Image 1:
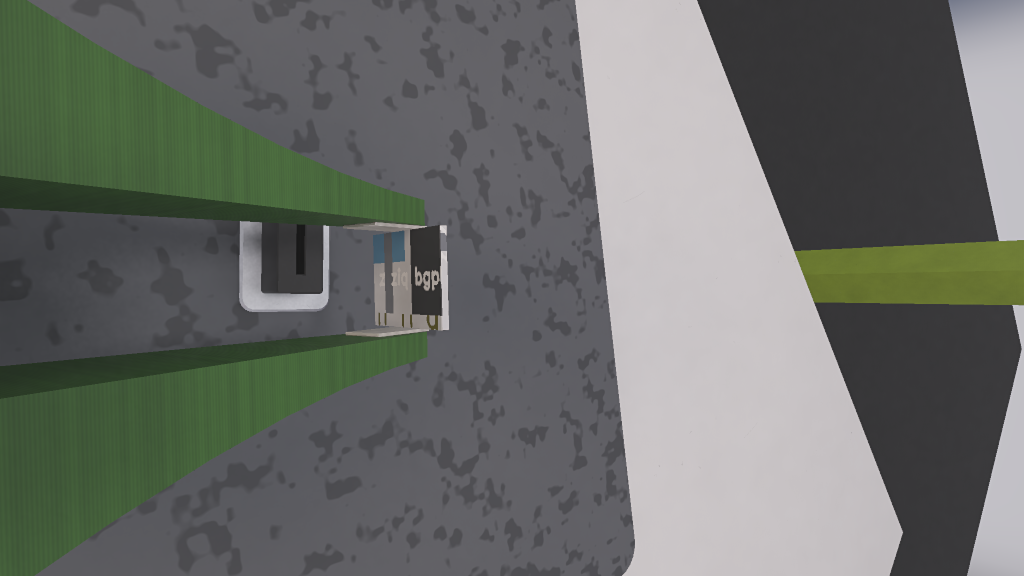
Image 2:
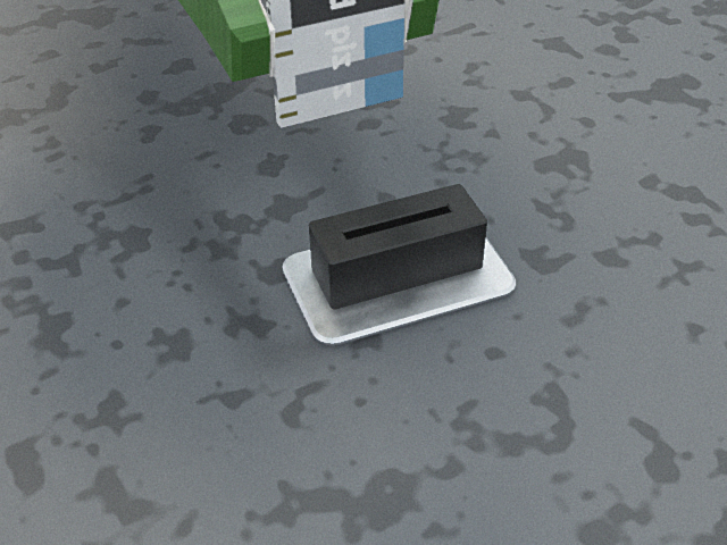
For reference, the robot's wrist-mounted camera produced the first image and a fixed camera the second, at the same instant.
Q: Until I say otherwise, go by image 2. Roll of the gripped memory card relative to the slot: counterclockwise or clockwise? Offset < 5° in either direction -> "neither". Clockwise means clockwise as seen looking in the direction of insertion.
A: neither
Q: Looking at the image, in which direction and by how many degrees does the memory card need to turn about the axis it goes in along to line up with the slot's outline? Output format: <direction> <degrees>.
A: clockwise 2
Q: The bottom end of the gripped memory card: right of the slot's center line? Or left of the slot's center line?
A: left
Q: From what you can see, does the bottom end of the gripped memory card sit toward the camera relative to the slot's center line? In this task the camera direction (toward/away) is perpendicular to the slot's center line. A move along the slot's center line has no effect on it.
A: yes
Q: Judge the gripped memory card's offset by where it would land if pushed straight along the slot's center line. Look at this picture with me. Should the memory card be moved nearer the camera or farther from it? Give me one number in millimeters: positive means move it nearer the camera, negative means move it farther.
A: -11.1 mm
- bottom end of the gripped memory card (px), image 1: (377, 280)
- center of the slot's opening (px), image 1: (301, 234)
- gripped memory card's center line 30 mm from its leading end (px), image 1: (439, 277)
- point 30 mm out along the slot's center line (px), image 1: (344, 226)
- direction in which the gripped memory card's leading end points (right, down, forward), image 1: [-0.64, 0.01, 0.77]
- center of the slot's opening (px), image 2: (398, 221)
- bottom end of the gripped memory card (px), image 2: (340, 110)
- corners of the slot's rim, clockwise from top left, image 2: (343, 231), (447, 204), (451, 211), (347, 238)
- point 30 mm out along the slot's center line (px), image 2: (399, 104)
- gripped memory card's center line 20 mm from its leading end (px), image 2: (337, 10)
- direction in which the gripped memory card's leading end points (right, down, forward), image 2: [0.02, 0.73, 0.68]
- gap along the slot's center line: 36.5 mm
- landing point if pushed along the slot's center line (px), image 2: (345, 256)
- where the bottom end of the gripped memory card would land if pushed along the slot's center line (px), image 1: (320, 281)
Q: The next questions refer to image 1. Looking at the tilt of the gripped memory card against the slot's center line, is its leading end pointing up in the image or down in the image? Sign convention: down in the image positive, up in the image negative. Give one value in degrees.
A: 0
